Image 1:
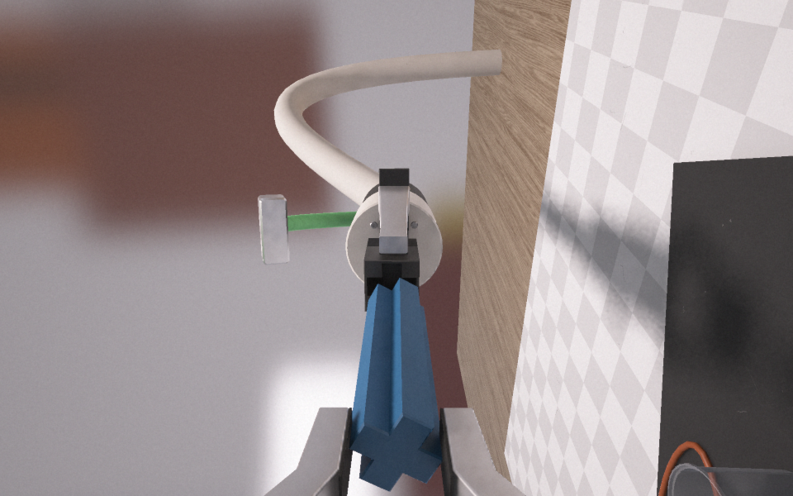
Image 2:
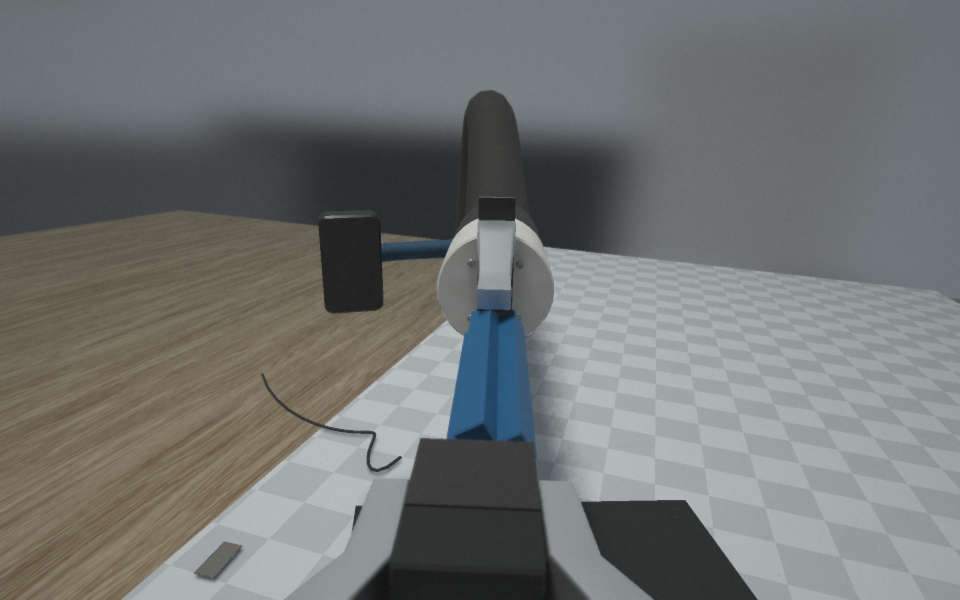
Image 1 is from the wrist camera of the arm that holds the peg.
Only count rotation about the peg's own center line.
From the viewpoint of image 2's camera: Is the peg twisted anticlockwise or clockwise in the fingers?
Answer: anticlockwise
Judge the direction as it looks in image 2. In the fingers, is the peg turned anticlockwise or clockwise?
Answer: anticlockwise
